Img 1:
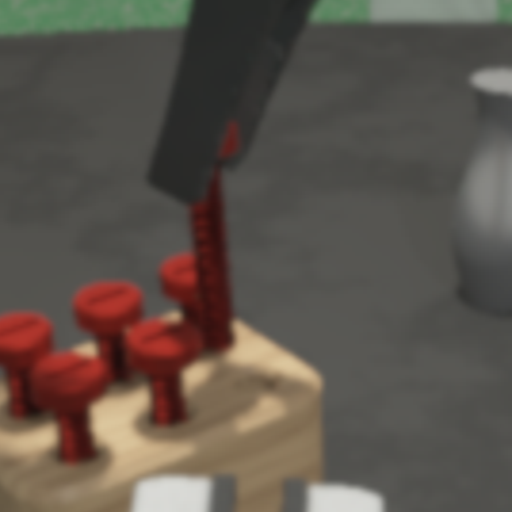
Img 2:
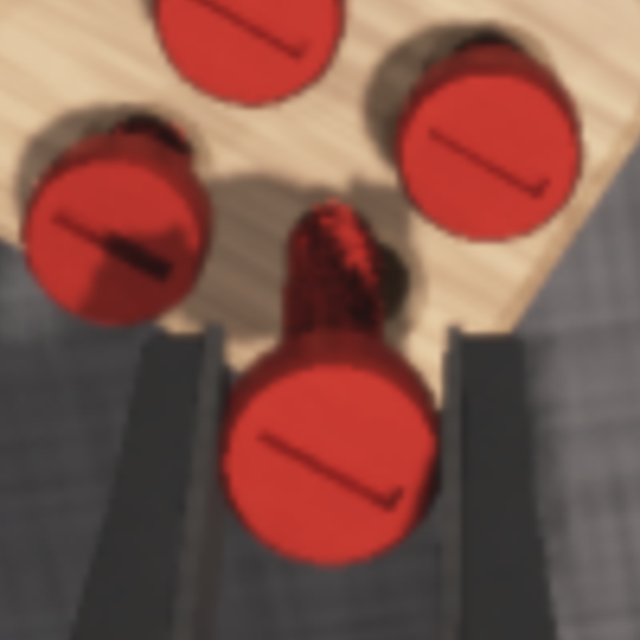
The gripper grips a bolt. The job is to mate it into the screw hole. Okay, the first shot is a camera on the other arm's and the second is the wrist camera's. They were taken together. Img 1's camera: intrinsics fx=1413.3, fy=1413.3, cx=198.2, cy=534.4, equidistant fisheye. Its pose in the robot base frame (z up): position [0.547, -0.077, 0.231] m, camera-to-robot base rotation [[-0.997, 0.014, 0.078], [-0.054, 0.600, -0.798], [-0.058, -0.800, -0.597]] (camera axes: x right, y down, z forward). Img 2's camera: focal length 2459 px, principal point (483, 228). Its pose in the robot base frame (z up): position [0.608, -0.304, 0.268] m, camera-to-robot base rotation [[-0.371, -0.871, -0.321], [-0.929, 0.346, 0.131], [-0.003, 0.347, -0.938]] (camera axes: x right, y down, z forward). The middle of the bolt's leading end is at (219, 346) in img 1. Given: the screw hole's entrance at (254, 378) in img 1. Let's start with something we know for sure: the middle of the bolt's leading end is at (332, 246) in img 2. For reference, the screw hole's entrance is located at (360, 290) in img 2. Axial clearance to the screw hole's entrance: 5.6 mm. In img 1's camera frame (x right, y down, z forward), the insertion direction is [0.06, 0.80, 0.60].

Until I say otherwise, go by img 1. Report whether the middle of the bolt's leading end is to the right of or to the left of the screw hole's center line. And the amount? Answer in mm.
Left, 5 mm
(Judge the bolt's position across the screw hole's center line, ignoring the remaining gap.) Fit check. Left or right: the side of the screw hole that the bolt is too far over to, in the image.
Left
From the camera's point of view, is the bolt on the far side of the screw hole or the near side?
The far side
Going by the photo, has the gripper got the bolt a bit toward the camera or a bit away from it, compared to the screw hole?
A bit away from the camera, 1 mm.
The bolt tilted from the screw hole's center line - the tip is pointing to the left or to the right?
Right
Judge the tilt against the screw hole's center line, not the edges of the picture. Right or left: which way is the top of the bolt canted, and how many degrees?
Left, 2 degrees
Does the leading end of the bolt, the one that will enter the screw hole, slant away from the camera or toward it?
toward
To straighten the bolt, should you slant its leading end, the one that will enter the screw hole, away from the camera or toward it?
away
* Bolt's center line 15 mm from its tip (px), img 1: (211, 258)
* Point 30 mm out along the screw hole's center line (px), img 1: (246, 207)
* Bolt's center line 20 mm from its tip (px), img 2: (331, 351)
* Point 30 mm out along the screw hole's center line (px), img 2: (332, 492)
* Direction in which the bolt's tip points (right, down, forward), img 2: [-0.06, -0.29, 0.96]
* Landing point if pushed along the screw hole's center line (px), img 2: (337, 216)
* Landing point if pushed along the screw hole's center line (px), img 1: (220, 376)
